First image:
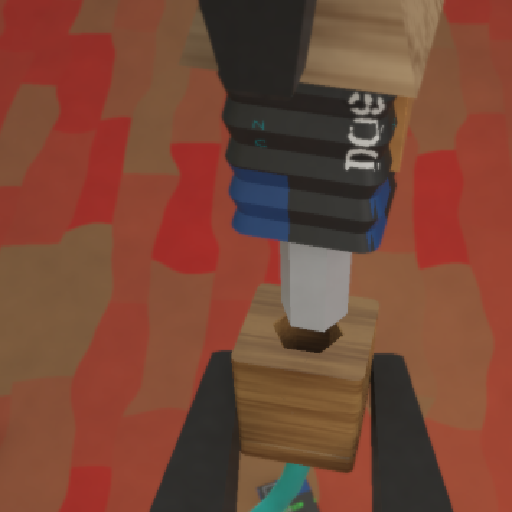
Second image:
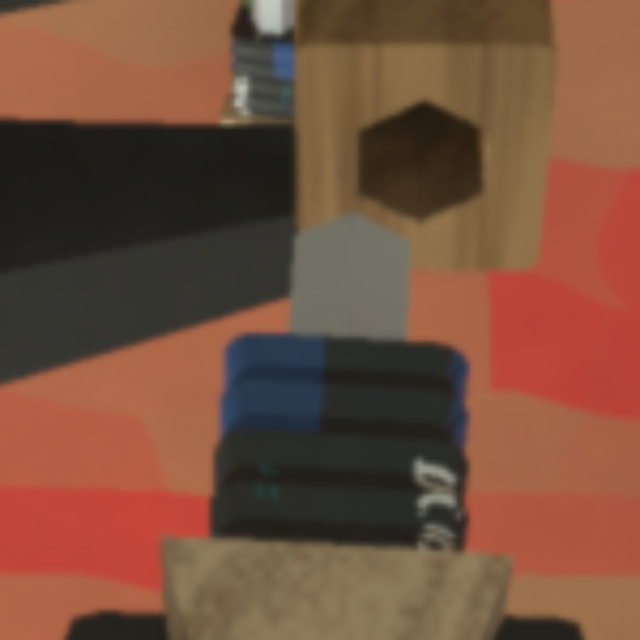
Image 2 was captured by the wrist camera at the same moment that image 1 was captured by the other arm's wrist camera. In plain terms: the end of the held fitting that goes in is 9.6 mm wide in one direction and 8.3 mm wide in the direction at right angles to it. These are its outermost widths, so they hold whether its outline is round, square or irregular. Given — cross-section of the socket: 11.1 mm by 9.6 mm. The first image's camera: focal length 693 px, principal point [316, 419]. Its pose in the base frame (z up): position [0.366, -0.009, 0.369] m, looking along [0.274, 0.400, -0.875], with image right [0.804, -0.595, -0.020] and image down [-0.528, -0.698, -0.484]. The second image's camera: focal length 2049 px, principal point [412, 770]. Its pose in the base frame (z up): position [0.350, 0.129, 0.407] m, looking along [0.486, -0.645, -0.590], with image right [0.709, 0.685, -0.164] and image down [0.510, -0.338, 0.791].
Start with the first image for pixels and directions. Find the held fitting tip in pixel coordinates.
[314, 310]
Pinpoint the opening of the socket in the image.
[308, 328]
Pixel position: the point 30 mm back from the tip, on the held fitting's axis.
[318, 107]
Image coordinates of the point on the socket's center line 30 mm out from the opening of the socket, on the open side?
[312, 150]
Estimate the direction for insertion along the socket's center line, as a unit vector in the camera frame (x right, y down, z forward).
[-0.03, 0.64, 0.77]
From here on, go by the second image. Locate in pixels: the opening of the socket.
[422, 164]
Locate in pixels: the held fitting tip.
[351, 261]
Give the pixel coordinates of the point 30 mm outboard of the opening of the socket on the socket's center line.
[436, 451]
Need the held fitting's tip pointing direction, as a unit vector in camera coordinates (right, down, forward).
[0.02, -0.81, 0.59]
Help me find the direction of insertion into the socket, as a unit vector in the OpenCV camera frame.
[-0.03, -0.81, 0.58]
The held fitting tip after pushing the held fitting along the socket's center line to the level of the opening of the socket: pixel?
[350, 183]
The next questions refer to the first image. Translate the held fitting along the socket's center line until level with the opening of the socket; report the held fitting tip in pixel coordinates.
[312, 354]
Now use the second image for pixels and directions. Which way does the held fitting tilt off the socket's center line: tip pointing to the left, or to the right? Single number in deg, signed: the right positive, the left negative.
2.6
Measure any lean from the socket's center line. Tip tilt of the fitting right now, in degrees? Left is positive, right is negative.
-2.6°
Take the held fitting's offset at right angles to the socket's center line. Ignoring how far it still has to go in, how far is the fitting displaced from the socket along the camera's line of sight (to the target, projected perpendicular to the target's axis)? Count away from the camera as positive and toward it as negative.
+1.6 mm
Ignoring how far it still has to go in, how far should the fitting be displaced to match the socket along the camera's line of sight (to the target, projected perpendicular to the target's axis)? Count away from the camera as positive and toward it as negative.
-1.6 mm
